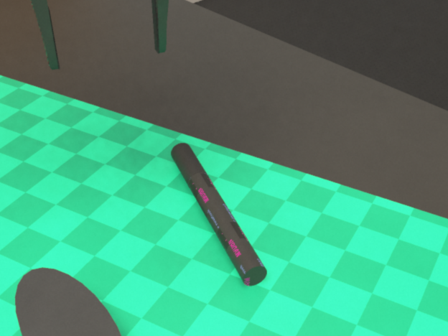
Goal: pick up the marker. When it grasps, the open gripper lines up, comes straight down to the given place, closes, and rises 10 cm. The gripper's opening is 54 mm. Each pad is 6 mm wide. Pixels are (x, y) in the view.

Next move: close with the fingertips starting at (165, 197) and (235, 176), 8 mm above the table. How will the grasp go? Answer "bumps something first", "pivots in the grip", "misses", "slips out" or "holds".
holds
